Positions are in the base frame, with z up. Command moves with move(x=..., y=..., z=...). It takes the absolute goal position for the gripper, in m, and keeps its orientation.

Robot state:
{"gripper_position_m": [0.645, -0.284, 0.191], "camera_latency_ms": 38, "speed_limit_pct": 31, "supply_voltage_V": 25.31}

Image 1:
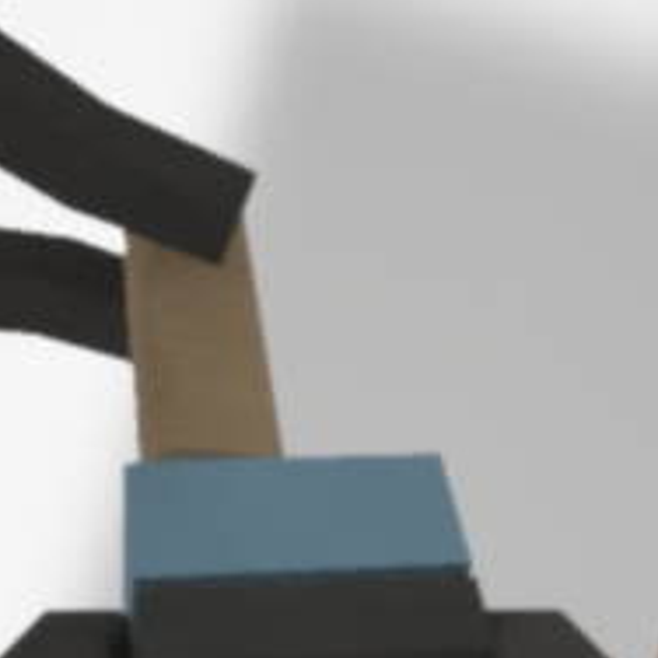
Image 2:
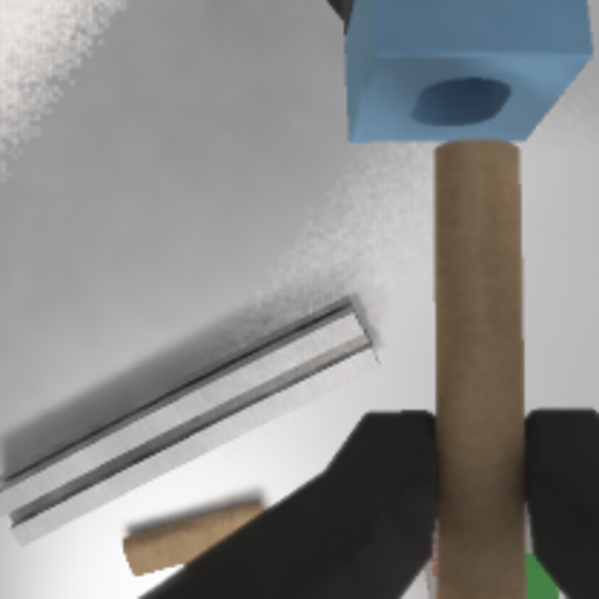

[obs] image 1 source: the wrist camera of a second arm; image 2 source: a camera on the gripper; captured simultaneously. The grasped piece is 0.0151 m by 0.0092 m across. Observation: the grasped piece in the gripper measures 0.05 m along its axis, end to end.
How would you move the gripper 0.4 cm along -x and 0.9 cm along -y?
move(x=0.641, y=-0.293, z=0.191)
